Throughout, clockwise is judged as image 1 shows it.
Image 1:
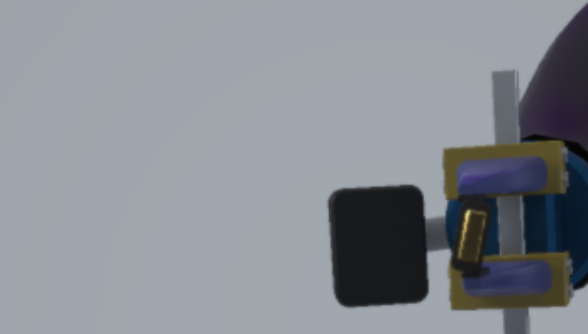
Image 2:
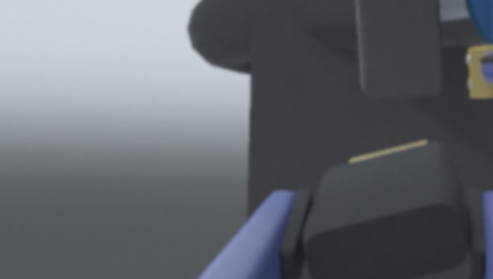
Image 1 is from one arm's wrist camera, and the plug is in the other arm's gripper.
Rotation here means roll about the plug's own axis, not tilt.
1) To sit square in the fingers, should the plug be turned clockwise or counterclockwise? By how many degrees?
14.0° counterclockwise
